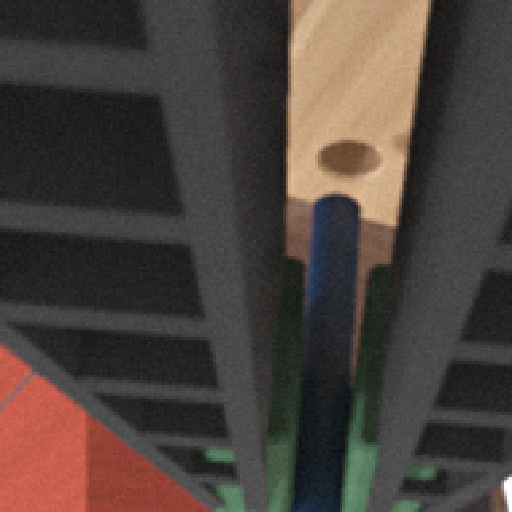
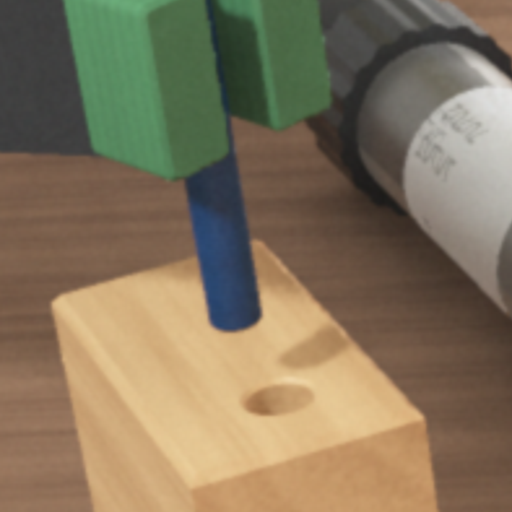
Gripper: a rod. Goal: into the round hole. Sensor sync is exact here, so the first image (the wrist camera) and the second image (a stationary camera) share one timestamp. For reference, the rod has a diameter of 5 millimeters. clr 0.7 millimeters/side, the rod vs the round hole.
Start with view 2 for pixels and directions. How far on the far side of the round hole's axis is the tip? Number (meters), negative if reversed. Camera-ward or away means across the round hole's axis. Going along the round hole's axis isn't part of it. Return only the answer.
0.0020
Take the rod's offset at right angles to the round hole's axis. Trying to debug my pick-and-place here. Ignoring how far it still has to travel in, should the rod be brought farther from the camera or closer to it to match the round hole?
Closer
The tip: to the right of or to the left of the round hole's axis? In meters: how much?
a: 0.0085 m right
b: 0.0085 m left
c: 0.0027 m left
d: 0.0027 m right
c
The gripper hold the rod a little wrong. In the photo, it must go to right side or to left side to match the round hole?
Right side
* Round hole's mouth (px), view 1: [351, 161]
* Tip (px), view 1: [337, 204]
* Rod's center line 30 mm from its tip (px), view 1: [319, 482]
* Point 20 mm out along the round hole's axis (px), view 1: [336, 336]
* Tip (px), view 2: [236, 322]
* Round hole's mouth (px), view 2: [279, 396]
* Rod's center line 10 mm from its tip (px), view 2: [219, 221]
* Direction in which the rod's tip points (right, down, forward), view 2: [0.13, 0.84, 0.52]
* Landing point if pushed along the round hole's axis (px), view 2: [248, 391]
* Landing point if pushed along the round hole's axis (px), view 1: [342, 142]
